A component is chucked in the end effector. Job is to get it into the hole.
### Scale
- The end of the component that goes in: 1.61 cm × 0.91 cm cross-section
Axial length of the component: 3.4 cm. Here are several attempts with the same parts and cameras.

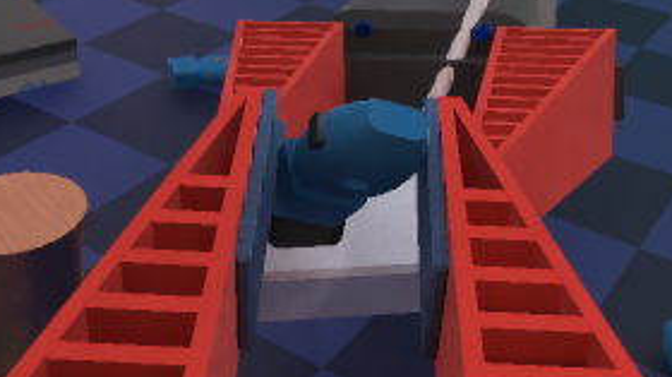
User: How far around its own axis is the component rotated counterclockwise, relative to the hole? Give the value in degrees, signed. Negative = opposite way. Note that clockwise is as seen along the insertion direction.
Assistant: -7
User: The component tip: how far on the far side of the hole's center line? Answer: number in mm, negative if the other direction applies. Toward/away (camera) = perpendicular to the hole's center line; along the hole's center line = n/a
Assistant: 0
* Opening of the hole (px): (304, 221)
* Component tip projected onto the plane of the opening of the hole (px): (304, 221)
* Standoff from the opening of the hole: 10 mm

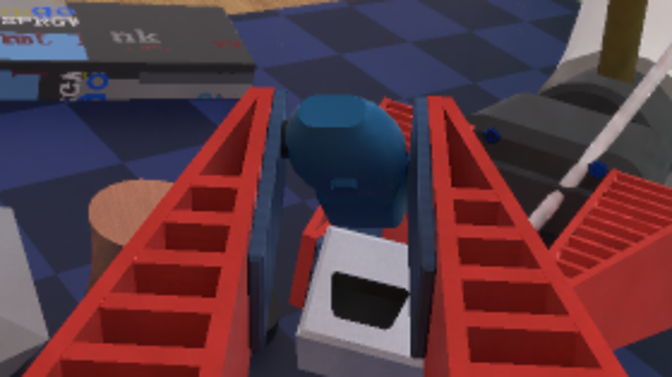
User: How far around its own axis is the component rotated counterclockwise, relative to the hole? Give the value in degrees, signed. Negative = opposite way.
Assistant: 9
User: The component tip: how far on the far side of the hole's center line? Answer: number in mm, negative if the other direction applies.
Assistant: -1
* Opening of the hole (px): (366, 301)
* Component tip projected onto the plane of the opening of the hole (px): (357, 304)
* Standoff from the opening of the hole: 46 mm

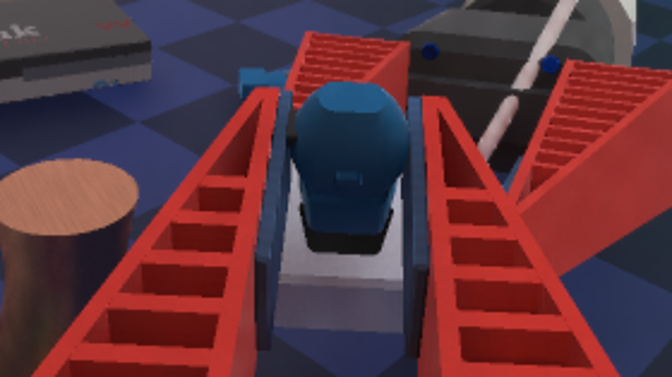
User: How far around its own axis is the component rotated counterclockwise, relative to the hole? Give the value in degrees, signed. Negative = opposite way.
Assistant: 0
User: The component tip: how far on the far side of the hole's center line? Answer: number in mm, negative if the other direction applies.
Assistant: 0
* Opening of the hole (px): (345, 228)
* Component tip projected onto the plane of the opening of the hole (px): (345, 228)
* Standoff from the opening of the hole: 7 mm

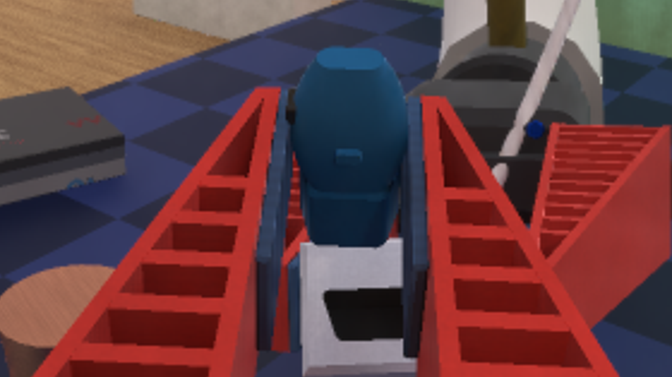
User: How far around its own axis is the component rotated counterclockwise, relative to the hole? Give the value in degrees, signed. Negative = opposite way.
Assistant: -5
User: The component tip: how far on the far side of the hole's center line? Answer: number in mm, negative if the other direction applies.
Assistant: 5
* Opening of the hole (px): (370, 313)
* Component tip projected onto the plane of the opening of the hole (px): (346, 282)
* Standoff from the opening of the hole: 20 mm

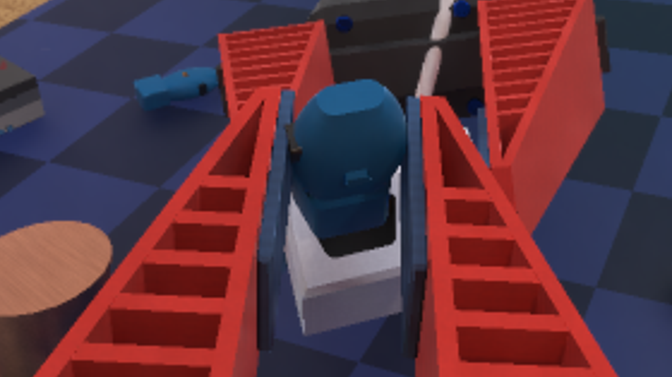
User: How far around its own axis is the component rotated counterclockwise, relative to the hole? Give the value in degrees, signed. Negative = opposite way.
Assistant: -1
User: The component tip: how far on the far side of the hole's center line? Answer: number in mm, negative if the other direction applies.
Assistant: -1
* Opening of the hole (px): (356, 226)
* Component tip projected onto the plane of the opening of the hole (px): (344, 233)
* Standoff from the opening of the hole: 11 mm

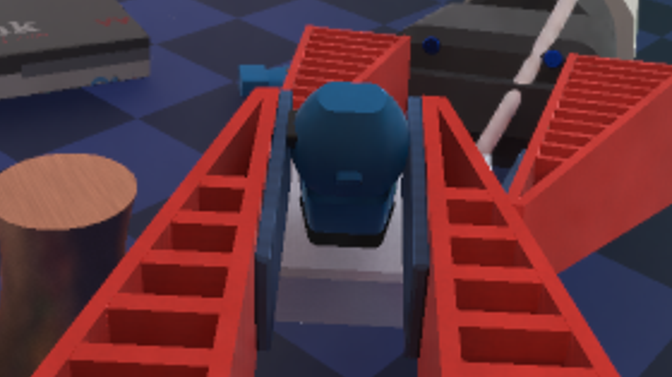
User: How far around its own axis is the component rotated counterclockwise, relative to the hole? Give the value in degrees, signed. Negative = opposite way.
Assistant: 0
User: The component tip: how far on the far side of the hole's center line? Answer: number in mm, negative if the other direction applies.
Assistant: 0
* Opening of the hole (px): (346, 220)
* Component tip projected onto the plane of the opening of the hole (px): (346, 220)
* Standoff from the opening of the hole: 5 mm

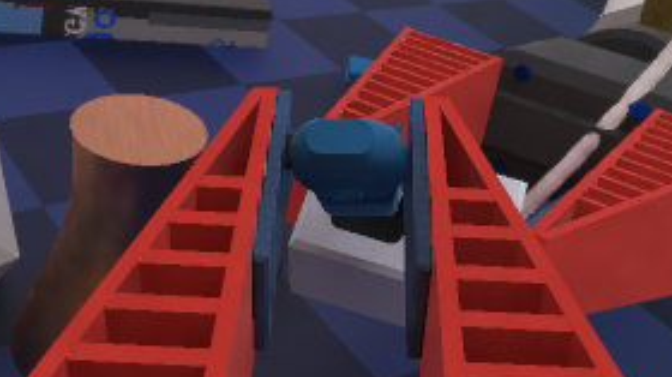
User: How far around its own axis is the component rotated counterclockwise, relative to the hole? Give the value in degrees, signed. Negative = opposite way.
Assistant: 15
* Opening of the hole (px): (370, 212)
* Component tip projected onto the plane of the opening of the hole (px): (359, 211)
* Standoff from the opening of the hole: 8 mm
